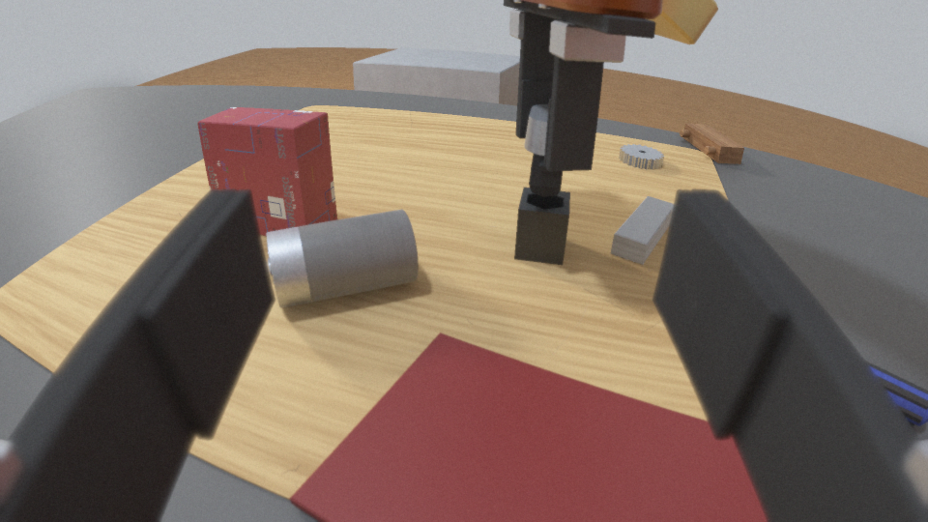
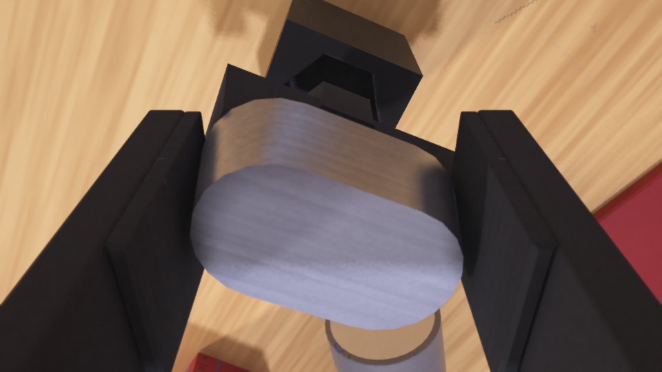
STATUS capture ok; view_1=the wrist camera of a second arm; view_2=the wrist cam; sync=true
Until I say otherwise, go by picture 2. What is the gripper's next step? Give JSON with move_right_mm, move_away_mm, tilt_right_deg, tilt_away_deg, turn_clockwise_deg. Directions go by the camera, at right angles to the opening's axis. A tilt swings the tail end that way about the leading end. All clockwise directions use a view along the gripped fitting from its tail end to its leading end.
{"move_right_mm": 0.2, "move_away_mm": -0.7, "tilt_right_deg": 0, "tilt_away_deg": 0, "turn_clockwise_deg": 0}
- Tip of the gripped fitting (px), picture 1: [544, 191]
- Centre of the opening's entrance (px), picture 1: [545, 200]
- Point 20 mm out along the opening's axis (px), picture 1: [549, 162]
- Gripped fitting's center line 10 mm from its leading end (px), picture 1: [546, 172]
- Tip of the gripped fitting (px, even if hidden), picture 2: [330, 119]
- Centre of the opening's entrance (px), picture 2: [331, 105]
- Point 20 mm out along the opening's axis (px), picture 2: [331, 155]
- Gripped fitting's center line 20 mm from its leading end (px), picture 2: [329, 174]
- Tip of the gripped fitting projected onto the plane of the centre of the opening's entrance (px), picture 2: [330, 109]
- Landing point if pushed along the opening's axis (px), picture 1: [544, 200]
